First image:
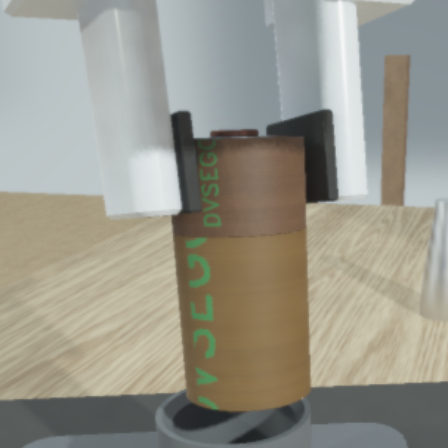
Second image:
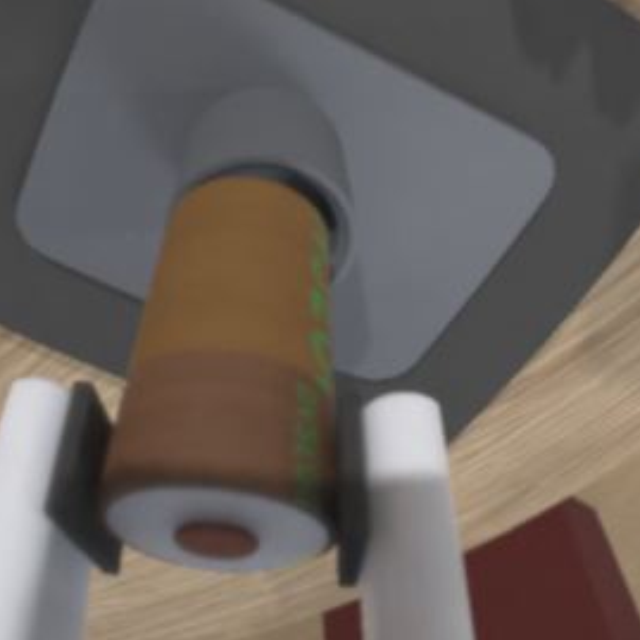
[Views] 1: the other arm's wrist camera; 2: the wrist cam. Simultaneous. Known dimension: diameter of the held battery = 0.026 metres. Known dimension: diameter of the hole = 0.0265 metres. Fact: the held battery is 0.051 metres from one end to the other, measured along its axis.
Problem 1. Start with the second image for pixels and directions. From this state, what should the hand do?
Swing the held battery's rear end 2° to the right and 6° toward the viewer, pivoting on its tip. Shift the held battery 2 mm to the right and 4 mm away from the viewer. Then guide it straight in.
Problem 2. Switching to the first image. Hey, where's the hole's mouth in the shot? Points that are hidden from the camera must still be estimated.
(233, 410)
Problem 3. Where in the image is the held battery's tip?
(249, 391)
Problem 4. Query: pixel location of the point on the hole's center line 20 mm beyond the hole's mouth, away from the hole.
(228, 321)
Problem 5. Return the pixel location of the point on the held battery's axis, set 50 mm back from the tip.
(234, 137)
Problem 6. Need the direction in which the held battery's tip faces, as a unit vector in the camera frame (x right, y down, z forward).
[0.03, 0.95, 0.32]
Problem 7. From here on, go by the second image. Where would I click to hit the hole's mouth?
(261, 241)
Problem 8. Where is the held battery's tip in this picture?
(246, 241)
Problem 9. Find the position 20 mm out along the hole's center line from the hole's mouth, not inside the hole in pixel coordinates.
(259, 319)
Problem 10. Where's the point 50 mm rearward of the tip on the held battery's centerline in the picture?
(216, 536)
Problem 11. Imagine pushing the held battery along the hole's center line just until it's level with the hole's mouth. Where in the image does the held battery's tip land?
(248, 223)
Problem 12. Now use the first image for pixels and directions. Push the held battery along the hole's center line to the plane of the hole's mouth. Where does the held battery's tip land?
(250, 414)
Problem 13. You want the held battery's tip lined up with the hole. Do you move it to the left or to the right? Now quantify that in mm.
Left, 3 mm
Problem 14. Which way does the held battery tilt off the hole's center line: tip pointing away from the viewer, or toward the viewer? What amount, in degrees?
Toward, 6°
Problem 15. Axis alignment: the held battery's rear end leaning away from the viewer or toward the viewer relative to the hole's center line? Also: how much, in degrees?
Away, 6°
